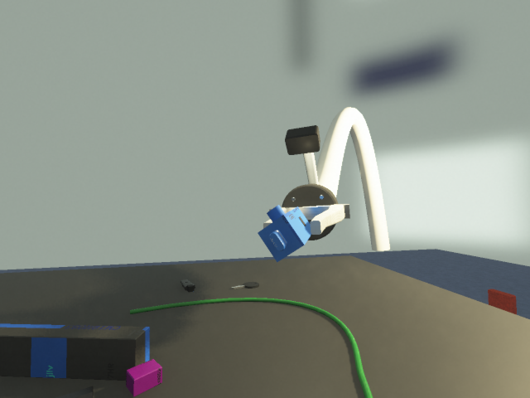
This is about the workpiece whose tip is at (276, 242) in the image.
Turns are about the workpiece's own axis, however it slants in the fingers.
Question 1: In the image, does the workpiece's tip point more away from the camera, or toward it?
toward
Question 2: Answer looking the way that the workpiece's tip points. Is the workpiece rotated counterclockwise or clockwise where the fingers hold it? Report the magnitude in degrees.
clockwise, 31 deg
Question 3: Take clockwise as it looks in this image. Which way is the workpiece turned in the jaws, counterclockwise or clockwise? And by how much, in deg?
counterclockwise, 31 deg
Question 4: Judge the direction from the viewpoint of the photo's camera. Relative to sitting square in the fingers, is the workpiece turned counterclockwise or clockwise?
counterclockwise
